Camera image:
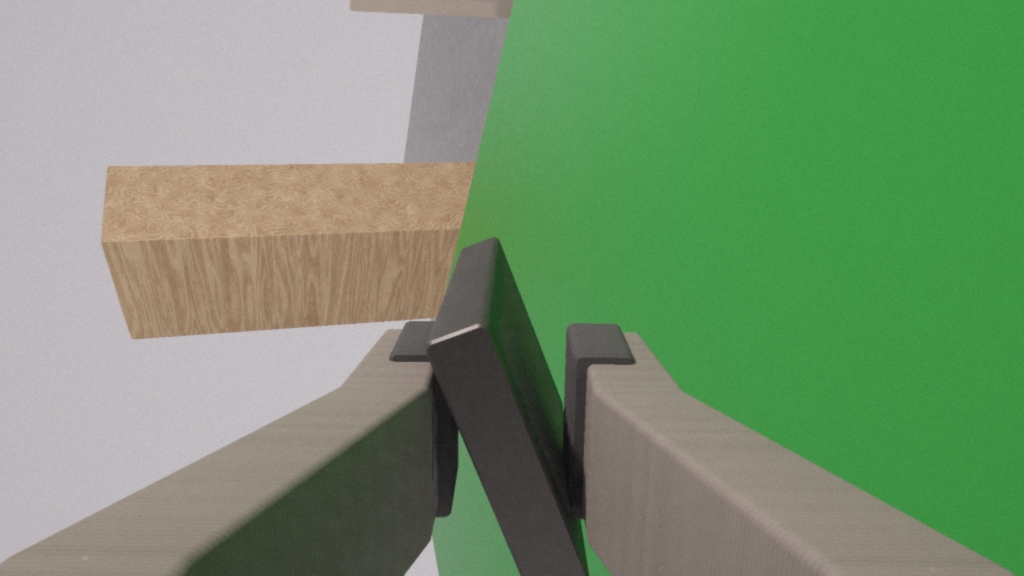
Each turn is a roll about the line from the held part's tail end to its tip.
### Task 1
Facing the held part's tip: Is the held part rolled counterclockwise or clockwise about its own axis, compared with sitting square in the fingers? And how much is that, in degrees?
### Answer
22° clockwise
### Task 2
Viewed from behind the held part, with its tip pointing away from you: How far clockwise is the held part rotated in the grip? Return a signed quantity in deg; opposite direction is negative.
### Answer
-22
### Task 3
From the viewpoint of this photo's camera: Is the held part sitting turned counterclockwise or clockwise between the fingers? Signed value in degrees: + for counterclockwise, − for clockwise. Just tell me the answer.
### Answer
22
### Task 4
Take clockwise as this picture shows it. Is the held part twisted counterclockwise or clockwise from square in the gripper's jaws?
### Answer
Counterclockwise
